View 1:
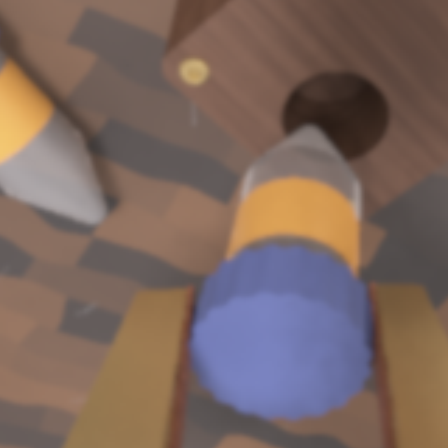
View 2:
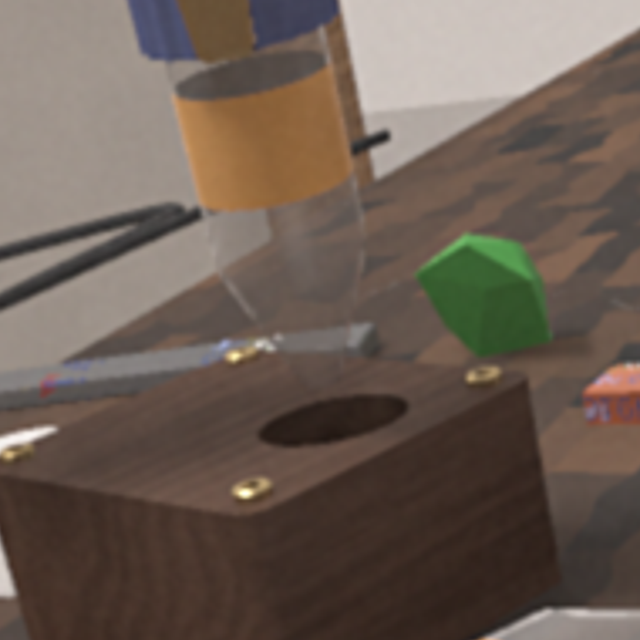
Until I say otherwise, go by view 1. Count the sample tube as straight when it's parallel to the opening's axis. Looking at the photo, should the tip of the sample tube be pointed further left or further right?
It should be pointed further left.

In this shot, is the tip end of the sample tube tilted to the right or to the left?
It's tilted to the right.

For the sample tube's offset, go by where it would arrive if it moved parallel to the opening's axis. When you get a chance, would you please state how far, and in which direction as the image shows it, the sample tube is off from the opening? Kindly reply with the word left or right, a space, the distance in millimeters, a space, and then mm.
left 5.4 mm
